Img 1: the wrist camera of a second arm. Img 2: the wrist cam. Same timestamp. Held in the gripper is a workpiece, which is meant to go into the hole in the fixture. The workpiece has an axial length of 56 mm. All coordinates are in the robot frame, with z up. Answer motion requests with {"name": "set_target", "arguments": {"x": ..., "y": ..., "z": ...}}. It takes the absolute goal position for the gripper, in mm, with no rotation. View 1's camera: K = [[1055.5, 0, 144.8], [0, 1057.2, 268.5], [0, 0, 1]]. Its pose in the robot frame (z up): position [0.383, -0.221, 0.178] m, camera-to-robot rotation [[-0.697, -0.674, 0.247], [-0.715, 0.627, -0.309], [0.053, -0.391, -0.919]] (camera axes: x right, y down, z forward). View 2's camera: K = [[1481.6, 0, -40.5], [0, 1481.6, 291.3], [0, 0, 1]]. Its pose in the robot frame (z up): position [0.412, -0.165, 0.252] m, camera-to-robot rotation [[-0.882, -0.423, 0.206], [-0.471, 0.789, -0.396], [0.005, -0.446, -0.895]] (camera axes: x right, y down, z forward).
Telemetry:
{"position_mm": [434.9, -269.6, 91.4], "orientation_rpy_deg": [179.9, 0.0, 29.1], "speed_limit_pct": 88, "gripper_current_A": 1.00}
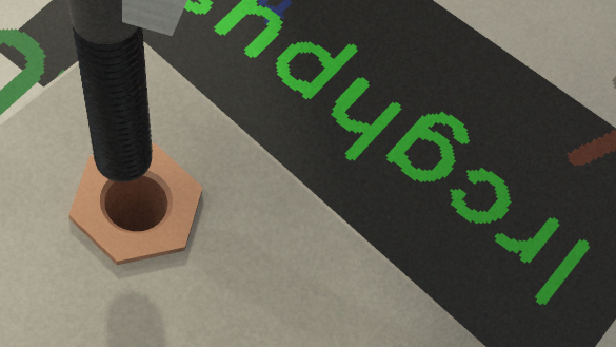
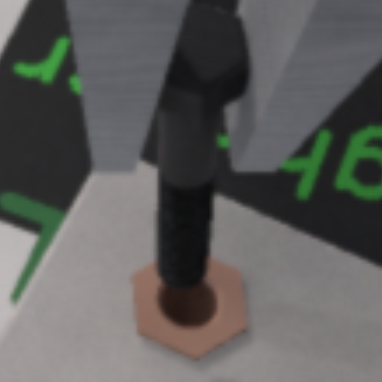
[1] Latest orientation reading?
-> [179.9, 0.0, 29.1]
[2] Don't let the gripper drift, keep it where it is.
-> {"name": "set_target", "arguments": {"x": 434.9, "y": -269.6, "z": 91.4}}
